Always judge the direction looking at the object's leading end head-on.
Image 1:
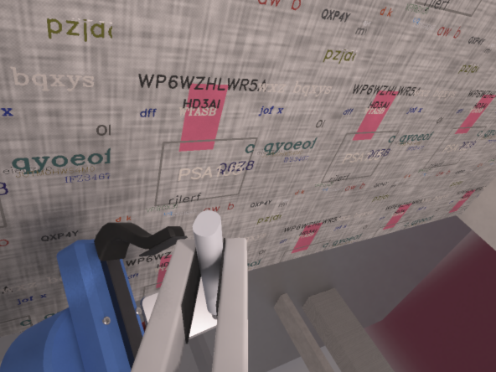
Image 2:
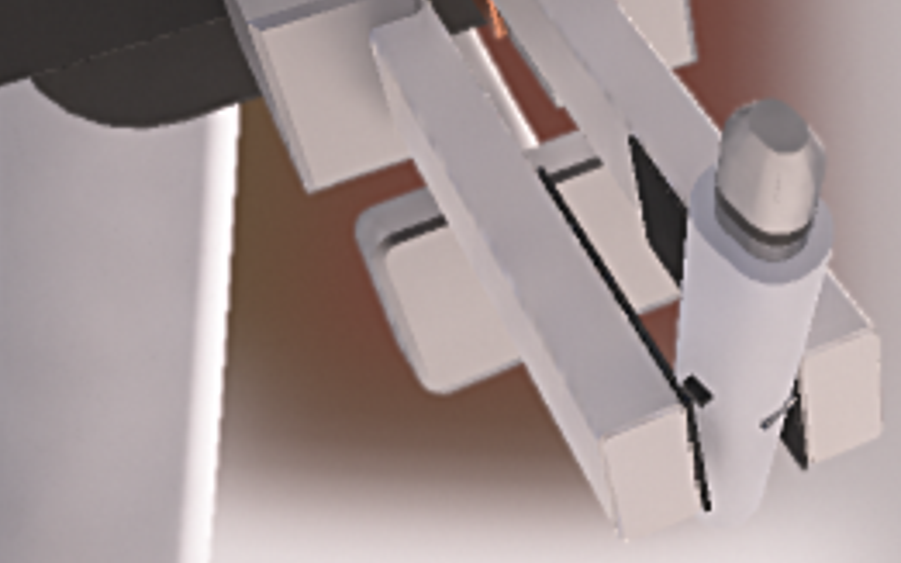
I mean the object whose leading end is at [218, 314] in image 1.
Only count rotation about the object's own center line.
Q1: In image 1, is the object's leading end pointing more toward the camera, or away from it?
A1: away

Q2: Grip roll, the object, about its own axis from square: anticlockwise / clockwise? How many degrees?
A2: 19.8° anticlockwise

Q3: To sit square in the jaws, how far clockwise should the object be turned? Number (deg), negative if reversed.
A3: 19.8
